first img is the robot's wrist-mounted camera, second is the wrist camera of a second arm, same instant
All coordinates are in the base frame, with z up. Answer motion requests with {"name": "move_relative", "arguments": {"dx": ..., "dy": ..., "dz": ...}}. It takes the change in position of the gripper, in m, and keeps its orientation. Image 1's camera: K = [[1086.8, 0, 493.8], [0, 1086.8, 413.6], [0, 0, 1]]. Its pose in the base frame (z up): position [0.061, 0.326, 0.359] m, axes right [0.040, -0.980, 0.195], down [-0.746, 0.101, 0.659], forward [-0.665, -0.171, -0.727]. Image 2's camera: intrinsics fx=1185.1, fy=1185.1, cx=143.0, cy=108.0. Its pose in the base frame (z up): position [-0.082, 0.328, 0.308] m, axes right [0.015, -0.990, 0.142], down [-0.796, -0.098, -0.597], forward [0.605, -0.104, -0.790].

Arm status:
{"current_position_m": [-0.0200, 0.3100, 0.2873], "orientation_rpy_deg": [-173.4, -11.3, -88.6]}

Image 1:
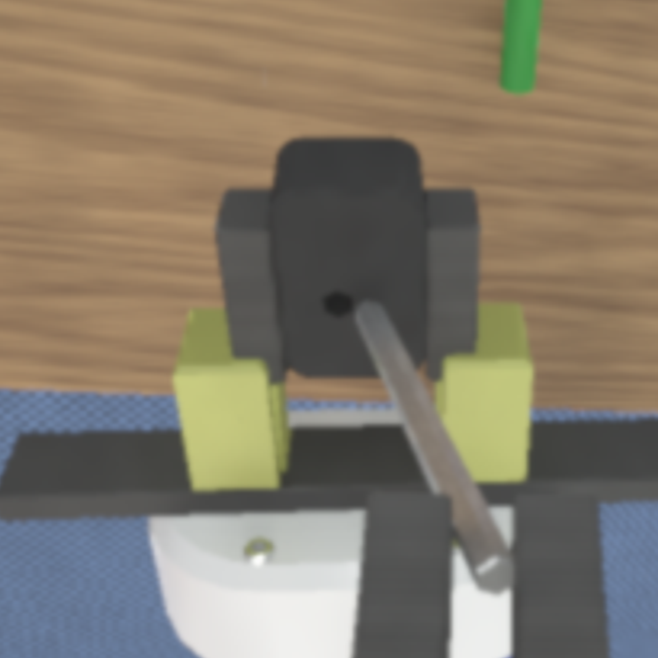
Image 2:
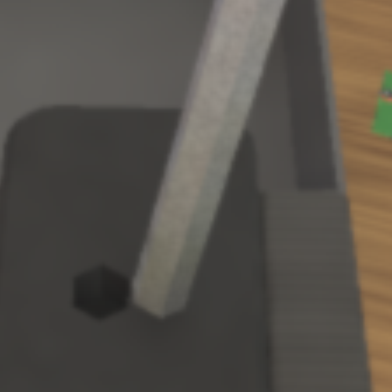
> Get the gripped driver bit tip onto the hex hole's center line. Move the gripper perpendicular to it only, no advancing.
{"name": "move_relative", "arguments": {"dx": 0.0009, "dy": 0.0045, "dz": -0.0005}}
